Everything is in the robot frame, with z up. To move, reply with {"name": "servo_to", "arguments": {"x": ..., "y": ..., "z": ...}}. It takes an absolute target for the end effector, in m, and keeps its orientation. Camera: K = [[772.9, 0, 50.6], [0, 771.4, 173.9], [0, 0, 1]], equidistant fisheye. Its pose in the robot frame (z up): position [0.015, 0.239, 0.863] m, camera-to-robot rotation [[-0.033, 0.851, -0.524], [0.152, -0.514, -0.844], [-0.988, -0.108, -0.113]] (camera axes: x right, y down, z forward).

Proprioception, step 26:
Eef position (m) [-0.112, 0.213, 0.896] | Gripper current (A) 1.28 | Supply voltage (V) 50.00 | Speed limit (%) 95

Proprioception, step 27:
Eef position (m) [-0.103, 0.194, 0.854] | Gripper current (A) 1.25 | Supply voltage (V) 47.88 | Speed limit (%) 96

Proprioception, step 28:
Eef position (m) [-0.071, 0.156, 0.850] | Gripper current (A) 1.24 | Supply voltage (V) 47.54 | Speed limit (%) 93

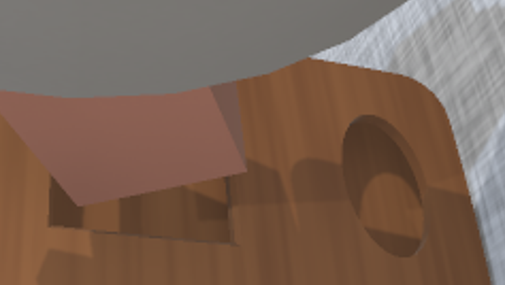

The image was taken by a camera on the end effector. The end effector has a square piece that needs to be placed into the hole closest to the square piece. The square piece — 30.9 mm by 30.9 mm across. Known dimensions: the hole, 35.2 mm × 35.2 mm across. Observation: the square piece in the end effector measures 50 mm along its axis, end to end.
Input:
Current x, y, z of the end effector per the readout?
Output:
[-0.071, 0.156, 0.850]
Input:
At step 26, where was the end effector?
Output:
[-0.112, 0.213, 0.896]
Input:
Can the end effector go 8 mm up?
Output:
{"name": "servo_to", "arguments": {"x": -0.071, "y": 0.156, "z": 0.858}}
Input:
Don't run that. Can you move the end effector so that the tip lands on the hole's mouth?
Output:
{"name": "servo_to", "arguments": {"x": -0.071, "y": 0.145, "z": 0.850}}
